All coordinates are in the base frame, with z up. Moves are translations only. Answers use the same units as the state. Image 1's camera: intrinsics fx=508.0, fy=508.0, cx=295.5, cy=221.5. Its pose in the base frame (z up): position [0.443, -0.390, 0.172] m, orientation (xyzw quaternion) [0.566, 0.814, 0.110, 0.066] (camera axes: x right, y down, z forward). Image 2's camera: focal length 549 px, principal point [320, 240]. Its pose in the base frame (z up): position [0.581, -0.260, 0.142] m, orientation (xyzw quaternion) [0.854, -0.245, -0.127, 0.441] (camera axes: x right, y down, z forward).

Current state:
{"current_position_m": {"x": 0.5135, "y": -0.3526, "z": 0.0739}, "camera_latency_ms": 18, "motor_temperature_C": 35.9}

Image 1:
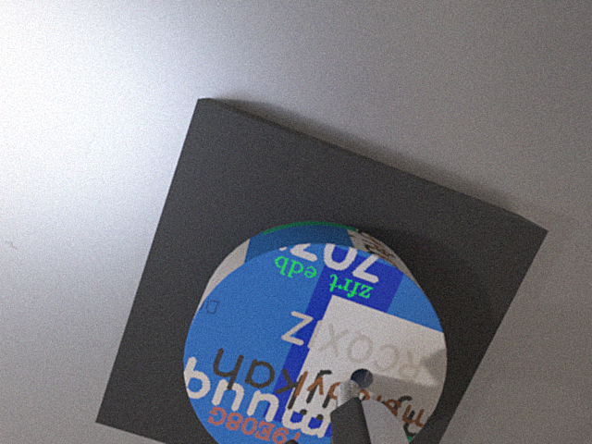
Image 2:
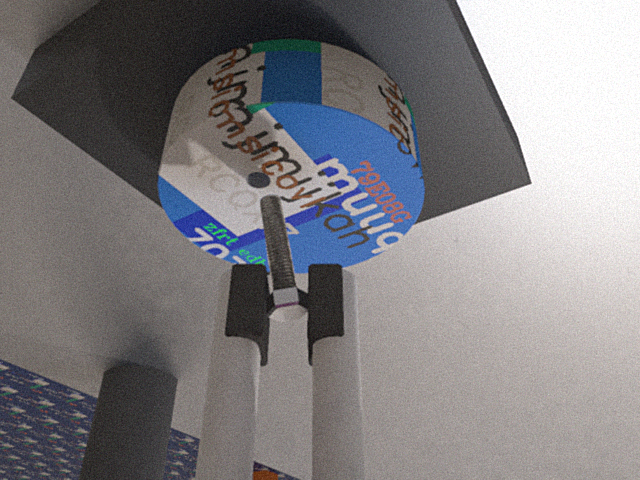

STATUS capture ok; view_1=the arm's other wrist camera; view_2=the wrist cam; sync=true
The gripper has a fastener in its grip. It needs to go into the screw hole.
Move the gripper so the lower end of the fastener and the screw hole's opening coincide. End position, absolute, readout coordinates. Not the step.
{"x": 0.5121, "y": -0.3487, "z": 0.0691}
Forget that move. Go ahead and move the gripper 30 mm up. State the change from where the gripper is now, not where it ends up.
{"x": 0.0000, "y": 0.0000, "z": 0.0300}
